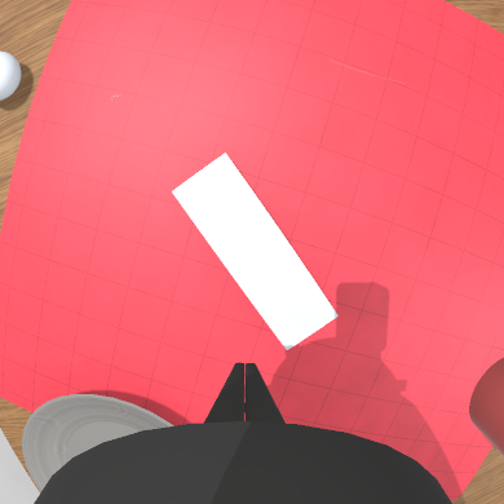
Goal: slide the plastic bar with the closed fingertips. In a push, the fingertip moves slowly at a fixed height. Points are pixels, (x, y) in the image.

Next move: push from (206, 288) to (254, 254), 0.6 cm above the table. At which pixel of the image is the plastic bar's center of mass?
(257, 253)

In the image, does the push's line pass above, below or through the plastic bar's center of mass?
Through it

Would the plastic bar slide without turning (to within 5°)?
Yes
